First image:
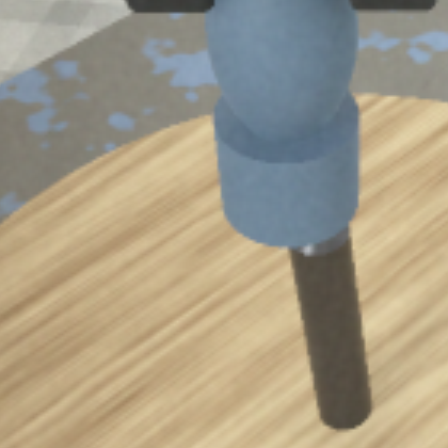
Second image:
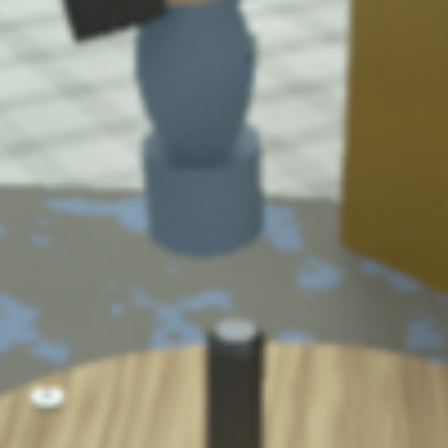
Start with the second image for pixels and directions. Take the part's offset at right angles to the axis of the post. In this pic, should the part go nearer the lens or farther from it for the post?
Nearer
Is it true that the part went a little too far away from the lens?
Yes
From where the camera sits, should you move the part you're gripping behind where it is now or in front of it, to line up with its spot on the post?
In front
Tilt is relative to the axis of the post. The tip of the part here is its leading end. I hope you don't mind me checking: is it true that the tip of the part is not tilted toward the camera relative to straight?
Yes
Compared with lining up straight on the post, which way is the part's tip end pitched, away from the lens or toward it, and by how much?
Away from the lens, 3°
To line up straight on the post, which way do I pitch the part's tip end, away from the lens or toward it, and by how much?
Toward the lens, 3°
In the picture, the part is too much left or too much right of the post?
Too much left
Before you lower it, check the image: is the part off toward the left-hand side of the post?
Yes
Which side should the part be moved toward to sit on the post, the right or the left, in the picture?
right
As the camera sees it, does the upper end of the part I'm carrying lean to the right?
No
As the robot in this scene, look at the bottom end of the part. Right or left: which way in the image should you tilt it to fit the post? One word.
left
